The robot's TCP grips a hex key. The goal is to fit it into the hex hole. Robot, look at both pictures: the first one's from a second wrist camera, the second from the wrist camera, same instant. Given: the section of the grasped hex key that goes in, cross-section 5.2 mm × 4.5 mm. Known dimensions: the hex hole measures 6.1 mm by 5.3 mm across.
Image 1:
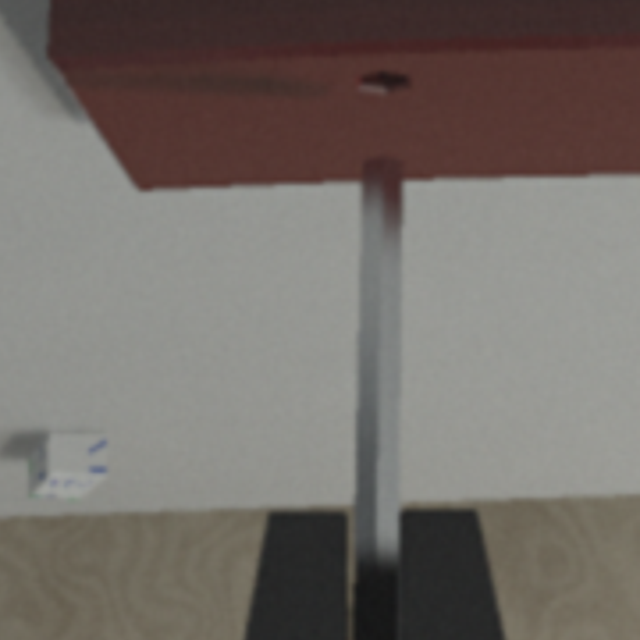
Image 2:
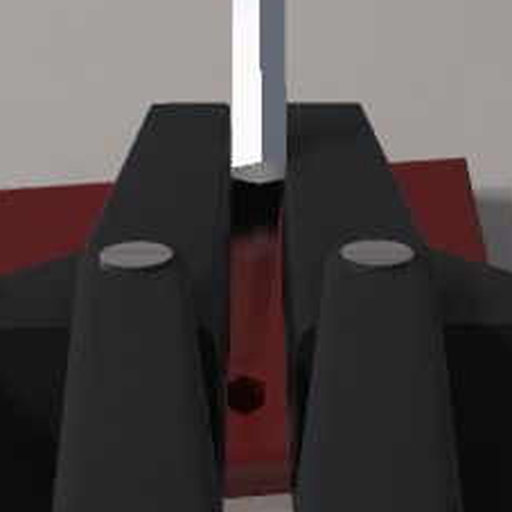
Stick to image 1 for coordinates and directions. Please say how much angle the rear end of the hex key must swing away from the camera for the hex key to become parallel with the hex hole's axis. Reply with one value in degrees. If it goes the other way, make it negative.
16
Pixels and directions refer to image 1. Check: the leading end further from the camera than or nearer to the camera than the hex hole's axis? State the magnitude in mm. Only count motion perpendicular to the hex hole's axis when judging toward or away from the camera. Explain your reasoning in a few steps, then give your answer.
Image 1: leading end at (382, 166), hex hole at (383, 82)
Image 2: leading end at (246, 348), hex hole at (245, 392)
Let g be the gap along the axis, d the offset away from image 1's camera, and s the offset to the right in image 1
s ≈ -0.1 mm
In image 1 it looks 9.3 mm out along the axis: 0.93 g + 0.36 d = 9.3
In image 2 it looks 5.6 mm out along the axis: 0.47 g + 0.88 d + 0.01 s = 5.6
Solving: g = 9.5 mm, d = 1.3 mm
=> 1.3 mm further
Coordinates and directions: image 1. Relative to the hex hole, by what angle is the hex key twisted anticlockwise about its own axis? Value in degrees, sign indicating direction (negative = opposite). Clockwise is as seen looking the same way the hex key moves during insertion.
-4
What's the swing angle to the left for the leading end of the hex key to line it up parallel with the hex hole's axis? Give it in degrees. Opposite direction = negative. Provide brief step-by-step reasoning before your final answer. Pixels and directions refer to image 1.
Leading end at (382, 166)
50 mm back along its center line: (375, 591)
If it were straight, that would be at (387, 620)
The difference has a component of 10.9 px to the left
At about 9.83 px/mm, that's 10.9 / 9.83 = 1.1 mm
Its rear end leans asin(1.1 / 50) = 1° that way, so its leading end points to the right
=> 1
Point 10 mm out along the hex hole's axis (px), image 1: (383, 167)
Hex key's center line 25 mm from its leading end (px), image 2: (249, 292)
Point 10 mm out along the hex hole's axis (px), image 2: (245, 354)
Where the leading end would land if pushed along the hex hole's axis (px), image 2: (246, 384)
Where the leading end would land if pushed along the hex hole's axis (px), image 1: (382, 86)
